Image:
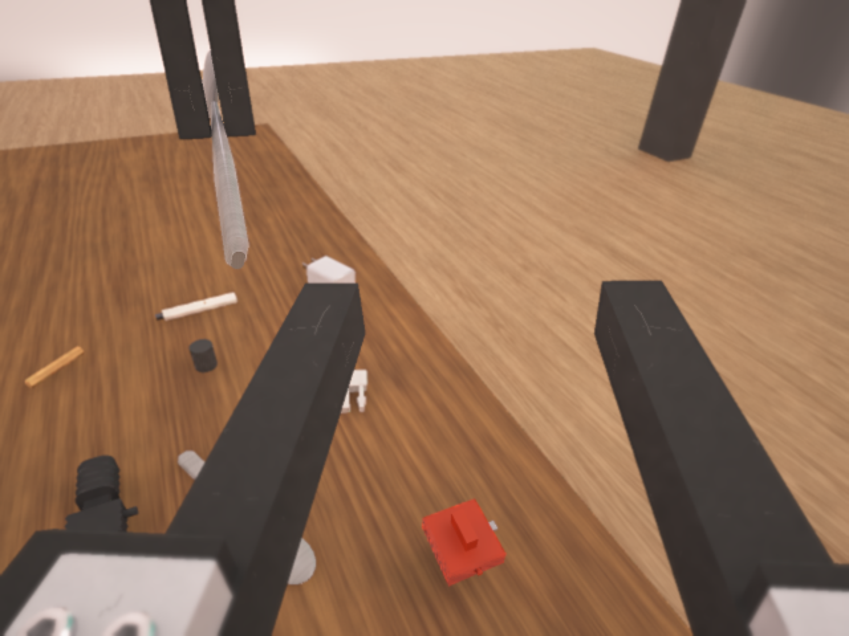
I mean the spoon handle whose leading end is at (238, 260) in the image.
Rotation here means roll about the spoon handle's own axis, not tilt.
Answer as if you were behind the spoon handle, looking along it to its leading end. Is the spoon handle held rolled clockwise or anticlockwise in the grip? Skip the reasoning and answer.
Anticlockwise
